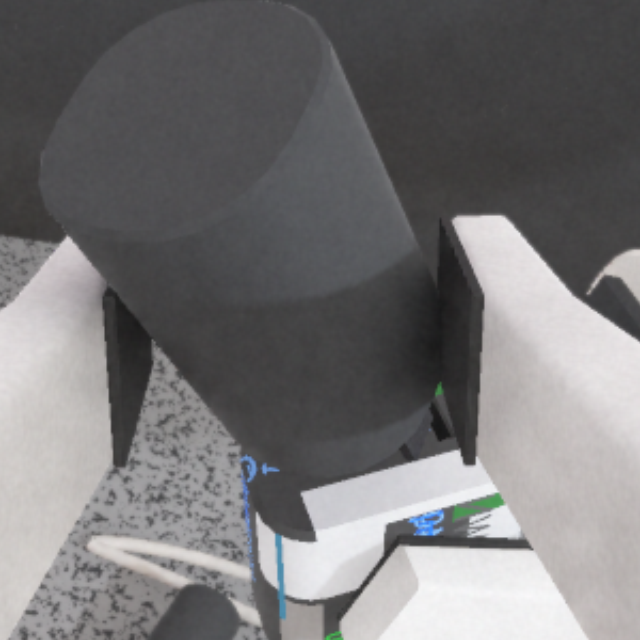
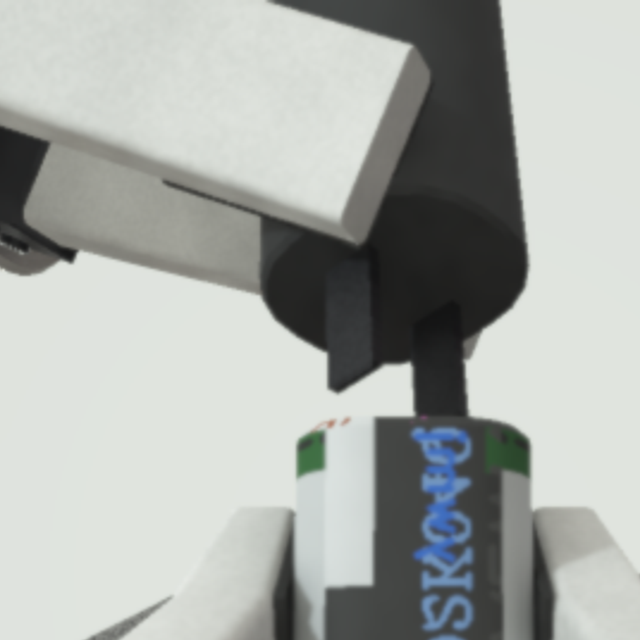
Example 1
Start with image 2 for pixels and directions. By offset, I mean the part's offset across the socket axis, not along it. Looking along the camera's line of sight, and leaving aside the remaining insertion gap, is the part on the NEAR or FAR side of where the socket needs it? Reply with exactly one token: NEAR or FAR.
FAR
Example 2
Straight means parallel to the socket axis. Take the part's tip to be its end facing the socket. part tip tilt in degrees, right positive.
3
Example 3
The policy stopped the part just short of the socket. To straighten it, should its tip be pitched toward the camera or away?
Its tip should be pitched away from the camera.
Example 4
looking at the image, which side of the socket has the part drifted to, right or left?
left
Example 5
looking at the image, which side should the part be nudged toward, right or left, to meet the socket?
right
